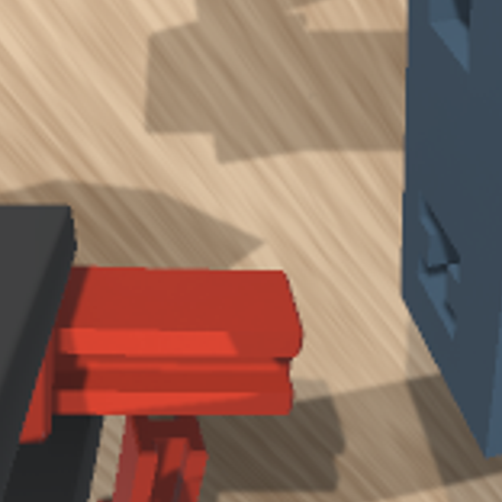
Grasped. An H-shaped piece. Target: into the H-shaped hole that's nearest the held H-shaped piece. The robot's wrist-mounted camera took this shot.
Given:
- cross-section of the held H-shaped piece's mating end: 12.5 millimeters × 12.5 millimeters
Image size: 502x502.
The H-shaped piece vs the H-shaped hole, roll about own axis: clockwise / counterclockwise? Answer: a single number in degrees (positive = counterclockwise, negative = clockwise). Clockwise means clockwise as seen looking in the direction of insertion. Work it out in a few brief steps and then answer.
Across its tip, its midline runs from [284, 378] to [295, 304]
Matched to the H-shaped hole, that would run from [283, 376] to [296, 306]
So it's rolled about 4° counterclockwise
Final answer: +4
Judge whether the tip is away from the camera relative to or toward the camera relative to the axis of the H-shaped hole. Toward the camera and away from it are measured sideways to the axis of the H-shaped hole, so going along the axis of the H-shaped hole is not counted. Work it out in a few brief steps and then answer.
Tip at [290, 342], H-shaped hole at [437, 266]
Gap along the axis ≈ 18.0 mm
Pushed straight in, it lands at [431, 313]
Its miss has a component of 15.2 px away from the camera
Scale that way ≈ 2.36 px/mm
Offset = 15.2 / 2.36 = 6.4 mm
Final answer: away
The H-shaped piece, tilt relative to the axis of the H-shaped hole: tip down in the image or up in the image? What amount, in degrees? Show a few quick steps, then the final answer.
Tip at [290, 342]
20 mm back along its center line: [123, 340]
If it were straight, that would be at [125, 372]
The difference has a component of 31.8 px up in the image
At about 8.42 px/mm, that's 31.8 / 8.42 = 3.8 mm
Its back end leans asin(3.8 / 20) = 11° that way, so its tip points down in the image
Final answer: down, 11°
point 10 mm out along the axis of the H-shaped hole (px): [356, 282]
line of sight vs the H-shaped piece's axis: 78°
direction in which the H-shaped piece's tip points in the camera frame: [0.97, 0.06, 0.22]
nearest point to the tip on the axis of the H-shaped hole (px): [290, 295]
